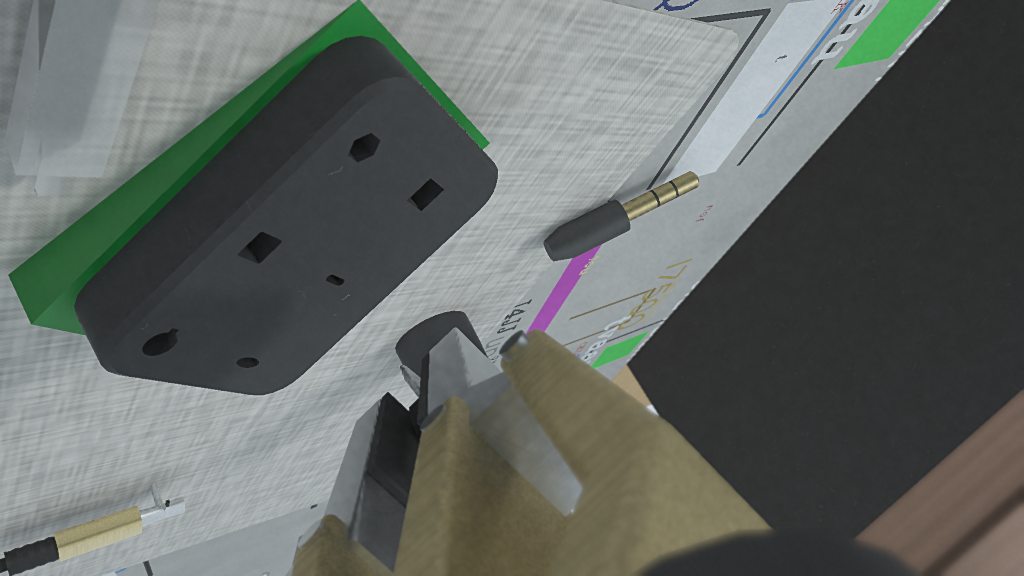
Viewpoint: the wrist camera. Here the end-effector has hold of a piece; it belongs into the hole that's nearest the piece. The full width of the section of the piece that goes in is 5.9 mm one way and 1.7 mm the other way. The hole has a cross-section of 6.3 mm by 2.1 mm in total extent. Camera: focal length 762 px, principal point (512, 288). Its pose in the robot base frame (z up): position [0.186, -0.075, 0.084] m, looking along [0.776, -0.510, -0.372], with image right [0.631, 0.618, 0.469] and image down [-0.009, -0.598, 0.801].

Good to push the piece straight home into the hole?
Not yet. Swing the piece's tail end 2 degrees left, pivoting on its tip. Shift the piece 1.2 mm left and 0.7 mm towards the camera. Then slide it straight in.

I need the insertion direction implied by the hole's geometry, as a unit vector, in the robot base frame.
[-0.06, -0.14, -0.99]

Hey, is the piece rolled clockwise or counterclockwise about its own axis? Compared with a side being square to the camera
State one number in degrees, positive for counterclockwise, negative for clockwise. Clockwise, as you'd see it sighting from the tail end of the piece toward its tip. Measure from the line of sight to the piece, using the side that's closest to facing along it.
16

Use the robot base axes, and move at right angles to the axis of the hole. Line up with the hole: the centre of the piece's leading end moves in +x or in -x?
-x

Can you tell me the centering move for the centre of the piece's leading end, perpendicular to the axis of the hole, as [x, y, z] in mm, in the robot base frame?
[-1.3, -0.4, 0.1]

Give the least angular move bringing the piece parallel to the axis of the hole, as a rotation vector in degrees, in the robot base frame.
[2, -1, 0]

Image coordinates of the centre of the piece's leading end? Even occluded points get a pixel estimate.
(402, 366)

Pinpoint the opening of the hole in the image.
(335, 280)

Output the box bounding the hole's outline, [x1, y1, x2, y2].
[325, 274, 344, 285]

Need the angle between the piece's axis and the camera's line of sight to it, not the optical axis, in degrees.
66 degrees

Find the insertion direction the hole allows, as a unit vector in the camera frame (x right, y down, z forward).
[-0.59, -0.71, 0.39]

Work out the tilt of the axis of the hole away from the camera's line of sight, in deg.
59 degrees

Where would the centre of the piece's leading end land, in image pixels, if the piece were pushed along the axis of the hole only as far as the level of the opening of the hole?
(340, 278)

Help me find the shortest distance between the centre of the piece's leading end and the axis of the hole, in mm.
1.3 mm

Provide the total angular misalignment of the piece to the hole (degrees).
2 degrees
